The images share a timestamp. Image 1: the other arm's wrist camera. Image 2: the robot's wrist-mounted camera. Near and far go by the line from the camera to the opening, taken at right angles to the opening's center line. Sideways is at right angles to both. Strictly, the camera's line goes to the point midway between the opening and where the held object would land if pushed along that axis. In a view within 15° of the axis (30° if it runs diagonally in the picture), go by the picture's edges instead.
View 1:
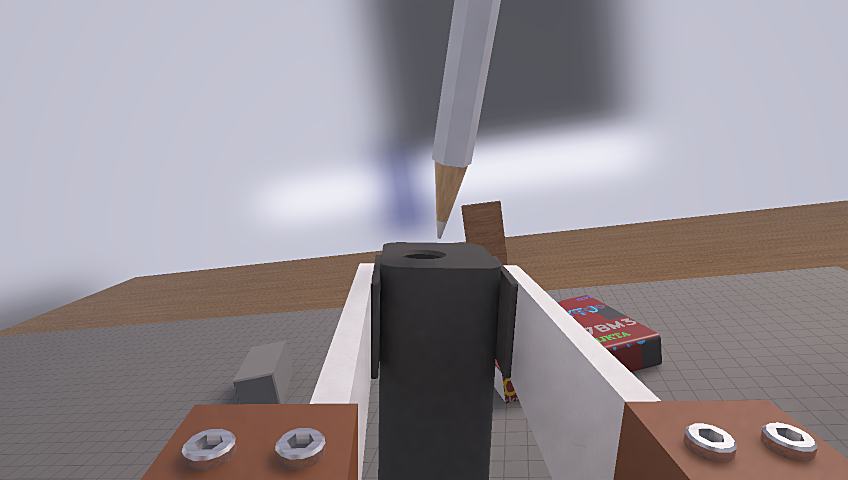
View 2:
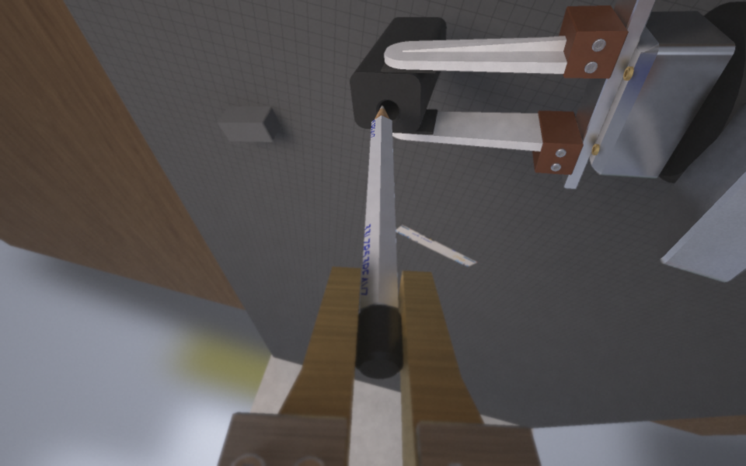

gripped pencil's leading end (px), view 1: (439, 238)
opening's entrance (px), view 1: (422, 254)
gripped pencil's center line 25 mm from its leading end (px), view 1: (454, 143)
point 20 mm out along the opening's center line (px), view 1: (424, 176)
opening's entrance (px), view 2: (388, 111)
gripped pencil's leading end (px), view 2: (382, 106)
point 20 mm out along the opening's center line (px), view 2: (377, 133)
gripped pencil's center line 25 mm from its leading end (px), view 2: (382, 131)
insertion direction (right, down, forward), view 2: [0.28, -0.71, 0.64]
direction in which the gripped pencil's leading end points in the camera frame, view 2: [0.02, -0.66, 0.75]
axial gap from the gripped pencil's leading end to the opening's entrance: 4.1 mm
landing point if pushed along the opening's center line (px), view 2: (384, 102)
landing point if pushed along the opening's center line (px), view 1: (438, 253)

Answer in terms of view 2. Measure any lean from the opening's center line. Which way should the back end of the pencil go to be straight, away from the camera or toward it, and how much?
Away from the camera, 12 degrees.

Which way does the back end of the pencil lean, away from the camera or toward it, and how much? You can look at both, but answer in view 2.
Toward the camera, 12 degrees.

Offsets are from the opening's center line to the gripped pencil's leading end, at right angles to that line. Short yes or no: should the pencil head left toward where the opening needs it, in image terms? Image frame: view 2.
No

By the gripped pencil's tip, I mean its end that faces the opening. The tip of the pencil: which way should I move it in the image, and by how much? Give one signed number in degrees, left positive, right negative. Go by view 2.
-11°

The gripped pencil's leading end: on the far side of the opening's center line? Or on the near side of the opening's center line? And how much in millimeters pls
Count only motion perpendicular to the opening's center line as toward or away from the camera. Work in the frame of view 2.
3.0 mm to the near side

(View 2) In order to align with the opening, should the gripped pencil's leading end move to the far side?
yes

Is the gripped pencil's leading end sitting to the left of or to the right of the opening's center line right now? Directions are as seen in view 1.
right

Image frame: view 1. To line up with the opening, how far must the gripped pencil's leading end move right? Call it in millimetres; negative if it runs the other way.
-4.2
